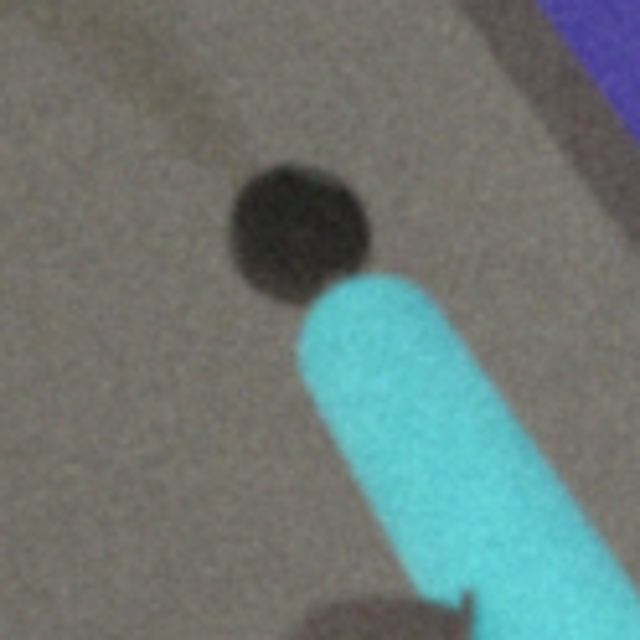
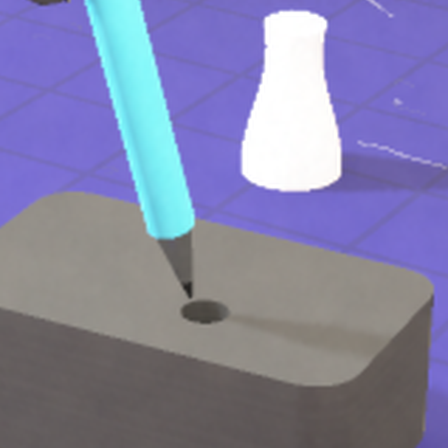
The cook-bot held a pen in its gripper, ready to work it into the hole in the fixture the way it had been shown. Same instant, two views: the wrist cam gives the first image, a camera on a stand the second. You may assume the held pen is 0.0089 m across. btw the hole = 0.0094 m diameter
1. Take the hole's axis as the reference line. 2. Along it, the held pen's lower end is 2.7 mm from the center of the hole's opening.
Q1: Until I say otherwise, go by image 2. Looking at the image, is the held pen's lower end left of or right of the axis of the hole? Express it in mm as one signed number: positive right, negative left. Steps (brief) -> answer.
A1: Leading end at (190, 297), hole at (204, 311)
Gap along the axis ≈ 2.7 mm
Pushed straight in, it lands at (190, 309)
Its miss has a component of 14.3 px left
Scale that way ≈ 5.26 px/mm
Offset = 14.3 / 5.26 = 2.7 mm
Answer: -2.7
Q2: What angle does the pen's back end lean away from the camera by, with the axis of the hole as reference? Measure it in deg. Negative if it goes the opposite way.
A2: -7
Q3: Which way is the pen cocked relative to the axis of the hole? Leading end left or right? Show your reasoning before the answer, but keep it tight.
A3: Leading end at (190, 297)
50 mm back along its center line: (128, 62)
If it were straight, that would be at (190, 43)
The difference has a component of 61.9 px left
At about 5.68 px/mm, that's 61.9 / 5.68 = 10.9 mm
Its back end leans asin(10.9 / 50) = 13° that way, so its leading end points right
Answer: right
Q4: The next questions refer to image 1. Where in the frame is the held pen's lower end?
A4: (328, 275)
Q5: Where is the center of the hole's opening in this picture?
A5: (298, 235)
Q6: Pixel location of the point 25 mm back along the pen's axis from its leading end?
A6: (402, 395)
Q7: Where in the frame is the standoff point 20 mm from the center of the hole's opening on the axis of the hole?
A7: (268, 326)
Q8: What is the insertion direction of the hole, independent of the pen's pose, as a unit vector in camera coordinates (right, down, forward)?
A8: [0.00, -0.39, 0.92]
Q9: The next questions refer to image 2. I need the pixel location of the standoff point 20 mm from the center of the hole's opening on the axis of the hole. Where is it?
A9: (205, 215)
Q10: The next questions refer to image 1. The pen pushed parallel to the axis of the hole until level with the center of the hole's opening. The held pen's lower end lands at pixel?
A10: (332, 264)
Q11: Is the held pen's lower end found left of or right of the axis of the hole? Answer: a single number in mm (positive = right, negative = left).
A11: 2.6
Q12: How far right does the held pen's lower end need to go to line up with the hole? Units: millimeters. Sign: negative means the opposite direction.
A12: -2.6
